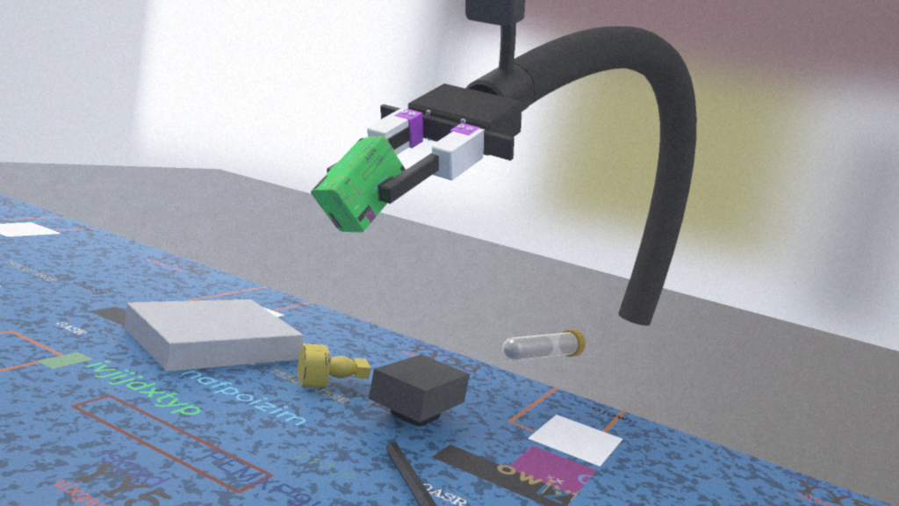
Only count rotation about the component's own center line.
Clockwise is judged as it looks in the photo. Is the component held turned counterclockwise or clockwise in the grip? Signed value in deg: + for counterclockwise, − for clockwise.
21

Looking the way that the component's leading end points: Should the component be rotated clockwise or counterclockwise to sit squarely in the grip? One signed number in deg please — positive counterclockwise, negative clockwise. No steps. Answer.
21

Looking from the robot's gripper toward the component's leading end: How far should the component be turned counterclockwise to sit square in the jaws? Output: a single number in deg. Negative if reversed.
21

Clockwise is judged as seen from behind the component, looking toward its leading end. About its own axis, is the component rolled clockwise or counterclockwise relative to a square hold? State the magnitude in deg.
21° clockwise
